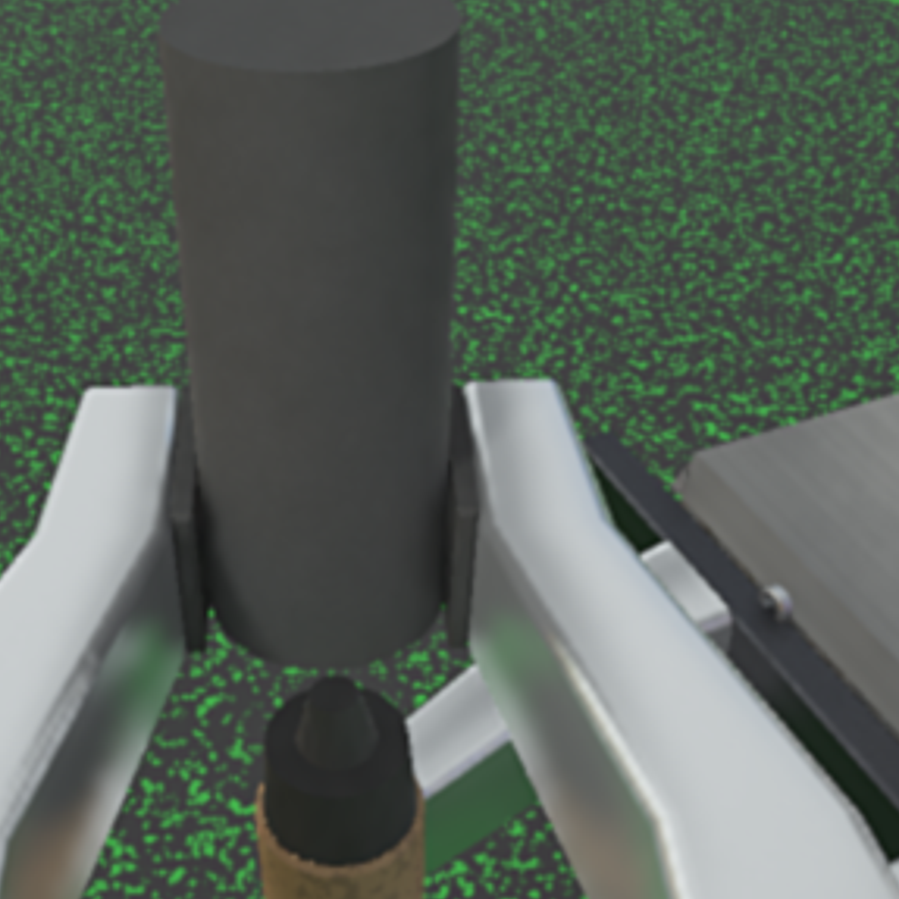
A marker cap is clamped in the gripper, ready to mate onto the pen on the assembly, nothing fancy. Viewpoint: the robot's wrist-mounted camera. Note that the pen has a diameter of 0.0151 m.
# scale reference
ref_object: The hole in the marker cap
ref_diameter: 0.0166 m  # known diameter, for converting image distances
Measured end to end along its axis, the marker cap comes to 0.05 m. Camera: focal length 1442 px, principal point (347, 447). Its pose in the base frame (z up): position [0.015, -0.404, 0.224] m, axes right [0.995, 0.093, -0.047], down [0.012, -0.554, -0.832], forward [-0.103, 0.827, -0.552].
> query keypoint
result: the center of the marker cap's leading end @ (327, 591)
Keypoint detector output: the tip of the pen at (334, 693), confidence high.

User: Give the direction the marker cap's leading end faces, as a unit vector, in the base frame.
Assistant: [-0.03, 0.02, -1.00]
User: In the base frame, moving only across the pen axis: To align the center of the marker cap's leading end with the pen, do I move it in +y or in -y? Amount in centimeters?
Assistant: -y, 0.15 cm
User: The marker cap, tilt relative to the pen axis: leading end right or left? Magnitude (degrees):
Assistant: Left, 1°
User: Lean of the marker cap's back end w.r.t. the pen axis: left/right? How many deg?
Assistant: Right, 1°
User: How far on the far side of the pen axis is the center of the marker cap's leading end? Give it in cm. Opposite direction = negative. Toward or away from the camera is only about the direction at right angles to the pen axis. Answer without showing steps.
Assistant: 0.16
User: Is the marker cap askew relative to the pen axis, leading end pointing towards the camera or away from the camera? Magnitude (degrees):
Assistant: Towards, 3°
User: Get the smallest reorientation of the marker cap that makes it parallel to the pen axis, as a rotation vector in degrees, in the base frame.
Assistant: [3, 0, 0]
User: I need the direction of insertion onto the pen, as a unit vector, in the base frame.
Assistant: [-0.03, 0.07, -1.00]
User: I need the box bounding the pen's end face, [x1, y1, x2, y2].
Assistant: [309, 674, 359, 712]
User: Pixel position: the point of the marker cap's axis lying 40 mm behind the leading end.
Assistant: (313, 157)
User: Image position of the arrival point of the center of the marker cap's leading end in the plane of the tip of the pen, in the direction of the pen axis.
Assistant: (331, 680)
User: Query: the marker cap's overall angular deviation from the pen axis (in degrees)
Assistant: 3°
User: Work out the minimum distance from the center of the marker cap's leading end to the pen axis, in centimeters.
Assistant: 0.16 cm
